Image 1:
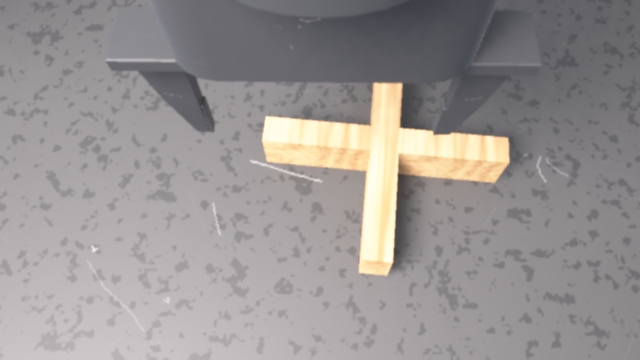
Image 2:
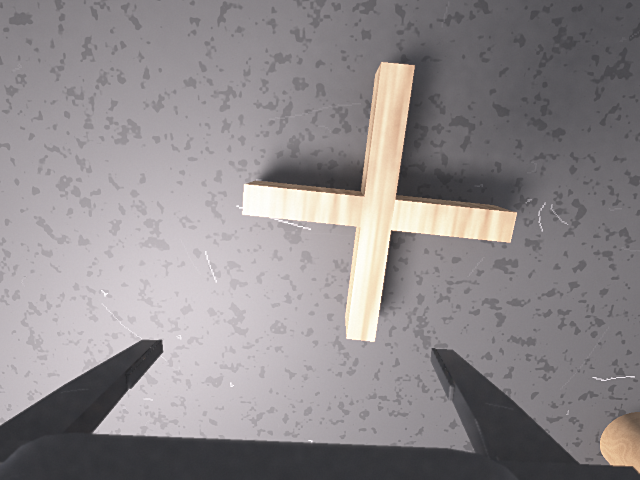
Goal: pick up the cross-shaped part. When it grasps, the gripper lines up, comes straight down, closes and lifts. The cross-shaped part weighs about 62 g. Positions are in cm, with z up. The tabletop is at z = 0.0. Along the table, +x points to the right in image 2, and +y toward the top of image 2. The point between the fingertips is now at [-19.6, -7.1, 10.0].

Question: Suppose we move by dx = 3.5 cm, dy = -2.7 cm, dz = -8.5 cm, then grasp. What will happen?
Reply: It's held firmly, and lifts cleanly.

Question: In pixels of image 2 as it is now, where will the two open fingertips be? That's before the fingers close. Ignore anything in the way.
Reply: [297, 314] and [453, 319]

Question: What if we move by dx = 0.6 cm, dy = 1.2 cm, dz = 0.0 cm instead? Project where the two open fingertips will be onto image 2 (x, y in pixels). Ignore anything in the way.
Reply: [176, 310] and [451, 318]

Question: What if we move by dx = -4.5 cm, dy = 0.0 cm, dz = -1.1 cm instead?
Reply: [53, 328] and [293, 335]
